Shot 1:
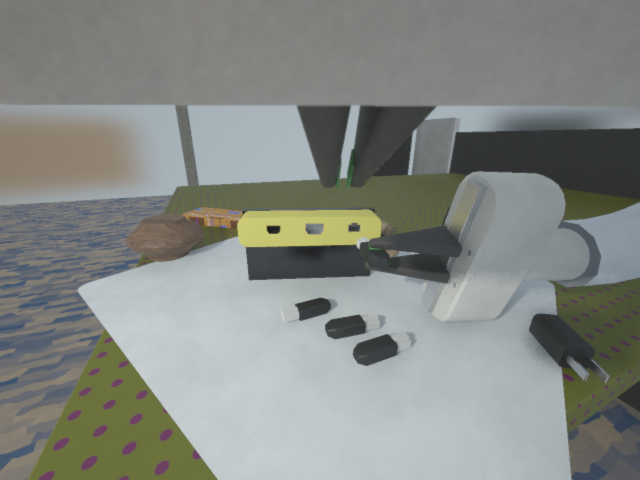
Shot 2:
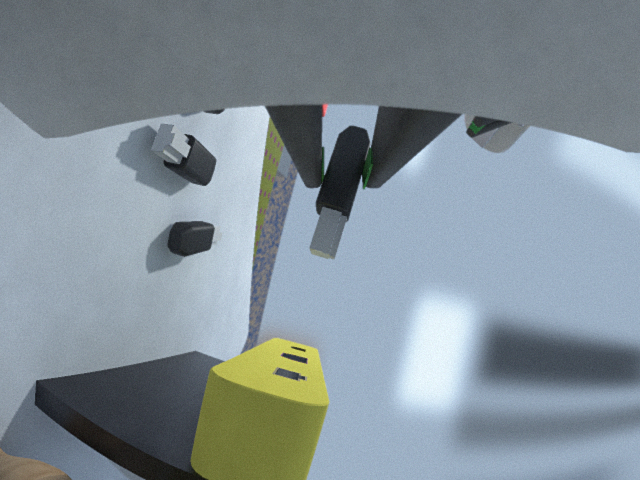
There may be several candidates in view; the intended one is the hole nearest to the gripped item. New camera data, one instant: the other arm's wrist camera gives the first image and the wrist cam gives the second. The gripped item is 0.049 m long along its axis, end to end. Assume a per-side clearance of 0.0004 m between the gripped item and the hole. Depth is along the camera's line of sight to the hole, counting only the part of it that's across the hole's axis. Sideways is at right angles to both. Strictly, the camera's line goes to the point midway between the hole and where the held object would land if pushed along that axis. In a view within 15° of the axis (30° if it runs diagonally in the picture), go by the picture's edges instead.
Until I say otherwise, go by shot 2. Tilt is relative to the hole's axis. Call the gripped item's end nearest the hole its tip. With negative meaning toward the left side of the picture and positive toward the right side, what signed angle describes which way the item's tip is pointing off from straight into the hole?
-2°
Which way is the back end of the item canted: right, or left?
It's canted right.
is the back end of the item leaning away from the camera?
no
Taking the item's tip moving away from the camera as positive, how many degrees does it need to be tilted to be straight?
-4°
